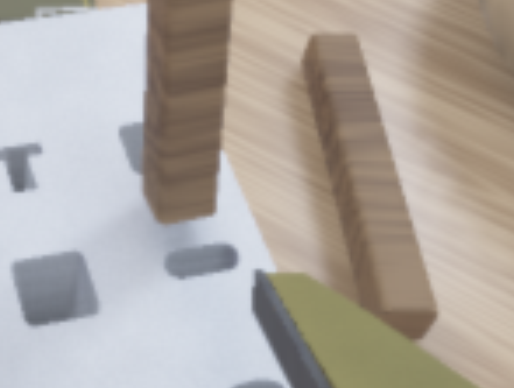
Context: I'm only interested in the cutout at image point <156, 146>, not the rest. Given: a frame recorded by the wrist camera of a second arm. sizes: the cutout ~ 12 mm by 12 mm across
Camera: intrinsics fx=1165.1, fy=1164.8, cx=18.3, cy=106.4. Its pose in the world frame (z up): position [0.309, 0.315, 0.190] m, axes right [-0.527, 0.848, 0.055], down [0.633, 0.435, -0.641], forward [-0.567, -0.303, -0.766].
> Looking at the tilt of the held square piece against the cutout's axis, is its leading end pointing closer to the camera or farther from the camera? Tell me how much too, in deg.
12° closer
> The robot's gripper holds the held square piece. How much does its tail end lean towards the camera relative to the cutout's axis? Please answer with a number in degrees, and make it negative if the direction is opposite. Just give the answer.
-12
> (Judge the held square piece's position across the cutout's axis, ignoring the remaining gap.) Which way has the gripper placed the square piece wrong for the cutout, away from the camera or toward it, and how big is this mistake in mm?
Toward the camera, 13.7 mm.
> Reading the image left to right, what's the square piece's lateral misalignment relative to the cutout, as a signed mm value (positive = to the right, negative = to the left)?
+6.2 mm
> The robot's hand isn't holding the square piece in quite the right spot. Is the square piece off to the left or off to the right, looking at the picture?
It's off to the right.
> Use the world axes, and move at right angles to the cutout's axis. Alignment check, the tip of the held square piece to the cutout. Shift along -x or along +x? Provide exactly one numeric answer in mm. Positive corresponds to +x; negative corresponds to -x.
-11.5
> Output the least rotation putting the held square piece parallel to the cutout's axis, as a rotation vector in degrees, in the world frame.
[-12, 9, 0]
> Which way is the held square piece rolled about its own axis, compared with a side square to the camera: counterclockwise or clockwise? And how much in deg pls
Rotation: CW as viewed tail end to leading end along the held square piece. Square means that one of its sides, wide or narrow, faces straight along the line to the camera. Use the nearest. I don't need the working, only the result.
22° counterclockwise
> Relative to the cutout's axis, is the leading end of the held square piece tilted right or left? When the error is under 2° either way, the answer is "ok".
Right
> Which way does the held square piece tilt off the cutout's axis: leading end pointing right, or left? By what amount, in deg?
9° right
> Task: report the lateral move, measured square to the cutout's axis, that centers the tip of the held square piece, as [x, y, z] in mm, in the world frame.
[-11.5, -9.7, 0.0]
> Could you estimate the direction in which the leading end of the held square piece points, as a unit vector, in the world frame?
[0.16, 0.21, -0.97]
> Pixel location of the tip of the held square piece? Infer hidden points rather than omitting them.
(178, 202)
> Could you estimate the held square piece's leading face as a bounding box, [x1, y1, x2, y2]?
[141, 179, 216, 226]
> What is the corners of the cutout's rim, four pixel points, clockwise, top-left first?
(115, 125), (176, 116), (198, 166), (134, 177)
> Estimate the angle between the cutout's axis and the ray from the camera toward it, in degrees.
39
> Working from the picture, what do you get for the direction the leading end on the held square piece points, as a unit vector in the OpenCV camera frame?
[0.04, 0.81, 0.59]
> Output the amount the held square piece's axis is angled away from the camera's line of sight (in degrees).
49
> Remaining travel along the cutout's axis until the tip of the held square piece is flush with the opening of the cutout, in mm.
3.5 mm
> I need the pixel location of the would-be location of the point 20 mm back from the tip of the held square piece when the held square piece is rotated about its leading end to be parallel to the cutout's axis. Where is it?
(198, 129)
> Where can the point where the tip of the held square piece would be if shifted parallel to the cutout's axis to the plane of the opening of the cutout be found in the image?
(175, 214)
